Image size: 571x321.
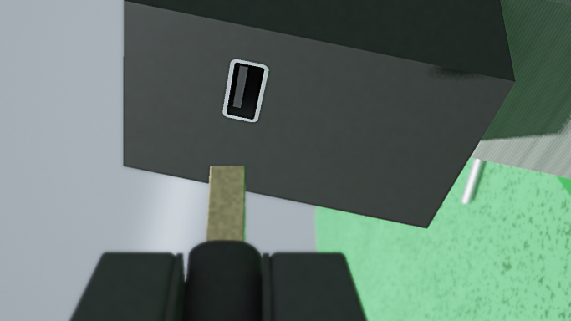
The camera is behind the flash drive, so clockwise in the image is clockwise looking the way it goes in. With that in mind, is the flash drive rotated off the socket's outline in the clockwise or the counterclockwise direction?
It's rotated off in the counterclockwise direction.
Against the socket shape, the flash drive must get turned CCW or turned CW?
CW
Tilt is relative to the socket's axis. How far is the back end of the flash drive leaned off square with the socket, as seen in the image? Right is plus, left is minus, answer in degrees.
8°
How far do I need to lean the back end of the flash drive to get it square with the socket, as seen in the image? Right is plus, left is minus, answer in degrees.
-8°
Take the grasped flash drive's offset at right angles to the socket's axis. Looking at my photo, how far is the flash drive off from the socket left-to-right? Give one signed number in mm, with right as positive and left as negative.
+1 mm
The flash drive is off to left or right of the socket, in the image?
Right
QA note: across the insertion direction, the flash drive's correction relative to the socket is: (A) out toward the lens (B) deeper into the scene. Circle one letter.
B
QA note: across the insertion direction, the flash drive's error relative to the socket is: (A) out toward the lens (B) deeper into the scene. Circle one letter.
A
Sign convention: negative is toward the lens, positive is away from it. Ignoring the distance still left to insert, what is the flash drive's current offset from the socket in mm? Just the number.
-5
